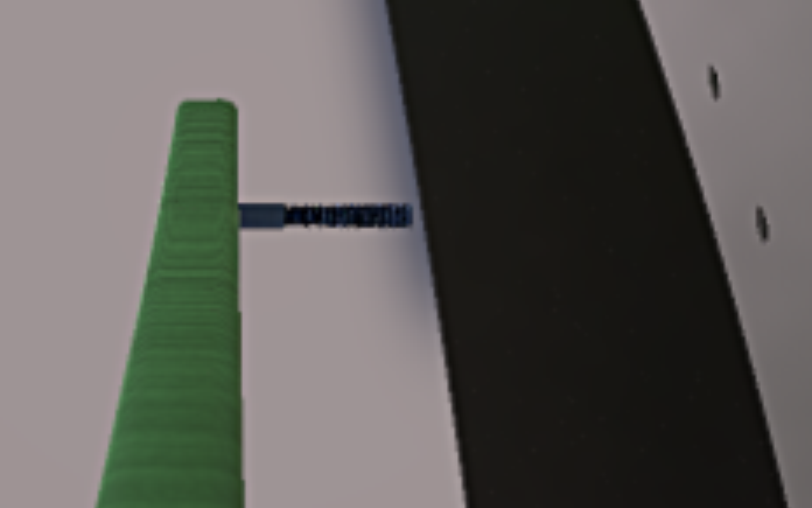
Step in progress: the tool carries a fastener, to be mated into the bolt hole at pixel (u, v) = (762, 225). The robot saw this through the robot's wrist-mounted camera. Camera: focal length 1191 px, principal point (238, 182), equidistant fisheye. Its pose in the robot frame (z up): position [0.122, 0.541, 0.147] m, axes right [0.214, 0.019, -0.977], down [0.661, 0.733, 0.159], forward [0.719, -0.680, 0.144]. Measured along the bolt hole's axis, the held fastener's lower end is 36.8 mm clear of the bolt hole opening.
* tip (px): (411, 215)
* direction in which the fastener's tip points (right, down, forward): [1.00, 0.00, -0.02]
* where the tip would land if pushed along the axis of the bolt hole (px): (726, 163)
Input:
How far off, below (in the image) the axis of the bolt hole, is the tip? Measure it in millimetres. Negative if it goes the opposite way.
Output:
-7
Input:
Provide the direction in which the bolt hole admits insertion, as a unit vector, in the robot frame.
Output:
[0.00, 0.00, -1.00]
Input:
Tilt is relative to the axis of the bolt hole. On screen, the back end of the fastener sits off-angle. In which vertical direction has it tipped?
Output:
Up
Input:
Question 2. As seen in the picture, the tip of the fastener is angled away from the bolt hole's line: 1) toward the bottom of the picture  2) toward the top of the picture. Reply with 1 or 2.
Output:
1
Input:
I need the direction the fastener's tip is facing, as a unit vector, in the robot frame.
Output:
[0.20, 0.03, -0.98]
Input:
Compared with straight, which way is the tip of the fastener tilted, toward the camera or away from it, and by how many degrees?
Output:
Away from the camera, 8°
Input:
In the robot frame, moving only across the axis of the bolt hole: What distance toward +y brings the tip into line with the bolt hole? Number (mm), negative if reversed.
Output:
12
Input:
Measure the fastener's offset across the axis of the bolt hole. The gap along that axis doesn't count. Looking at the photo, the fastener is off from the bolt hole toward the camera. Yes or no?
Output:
No
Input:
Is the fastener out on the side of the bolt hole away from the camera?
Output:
Yes
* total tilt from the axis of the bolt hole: 12 degrees
